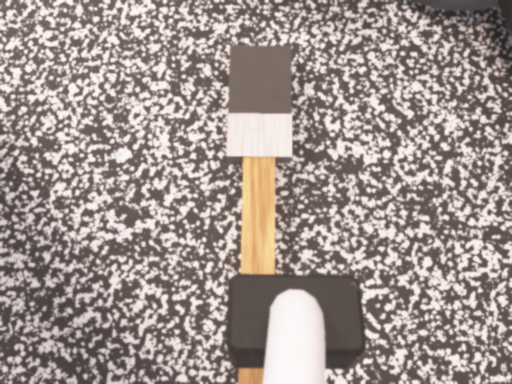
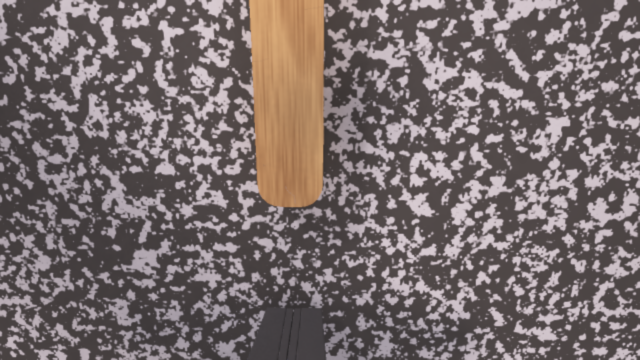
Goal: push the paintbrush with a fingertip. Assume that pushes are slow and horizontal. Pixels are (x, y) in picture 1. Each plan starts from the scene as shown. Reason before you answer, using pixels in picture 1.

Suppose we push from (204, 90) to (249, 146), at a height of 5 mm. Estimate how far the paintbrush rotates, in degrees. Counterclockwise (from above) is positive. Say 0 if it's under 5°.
Center of mass: (258, 178)
Looking along the push, its line passes 8 mm left of the center of mass.
Pushing on the left turns it clockwise.
Answer: -10

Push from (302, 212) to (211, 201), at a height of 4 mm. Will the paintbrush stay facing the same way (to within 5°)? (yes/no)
Center of mass: (258, 178)
Looking along the push, its line passes 16 mm left of the center of mass.
Pushing on the left turns it clockwise.
Answer: no

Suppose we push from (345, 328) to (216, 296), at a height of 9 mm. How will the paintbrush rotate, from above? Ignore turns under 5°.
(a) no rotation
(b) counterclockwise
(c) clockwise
Center of mass: (258, 178)
Looking along the push, its line passes 70 mm left of the center of mass.
Pushing on the left turns it clockwise.
Answer: c

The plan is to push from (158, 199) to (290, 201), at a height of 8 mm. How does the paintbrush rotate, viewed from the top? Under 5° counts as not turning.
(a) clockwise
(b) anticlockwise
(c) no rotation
Center of mass: (258, 178)
Looking along the push, its line passes 14 mm right of the center of mass.
Pushing on the right turns it counterclockwise.
Answer: b

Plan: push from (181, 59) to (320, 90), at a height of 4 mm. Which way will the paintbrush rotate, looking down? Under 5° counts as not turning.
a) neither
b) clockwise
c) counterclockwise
Center of mass: (258, 178)
Looking along the push, its line passes 64 mm left of the center of mass.
Pushing on the left turns it clockwise.
Answer: b
